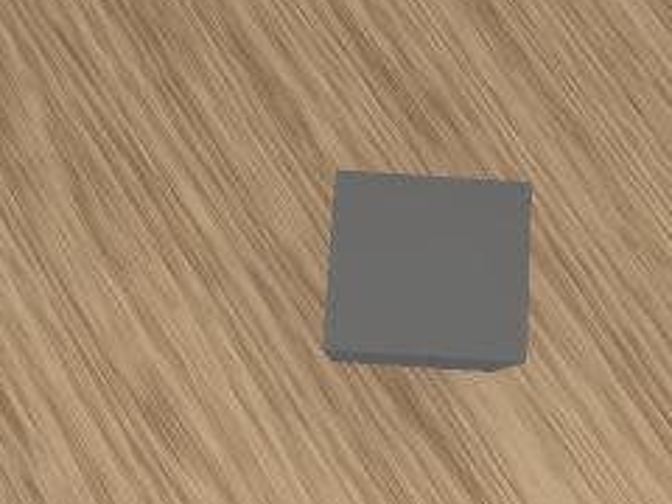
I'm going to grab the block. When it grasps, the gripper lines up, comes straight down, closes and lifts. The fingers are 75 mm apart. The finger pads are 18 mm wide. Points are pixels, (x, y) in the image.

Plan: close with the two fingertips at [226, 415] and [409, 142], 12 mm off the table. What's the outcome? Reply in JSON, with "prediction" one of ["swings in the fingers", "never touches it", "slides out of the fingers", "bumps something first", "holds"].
{"prediction": "slides out of the fingers"}
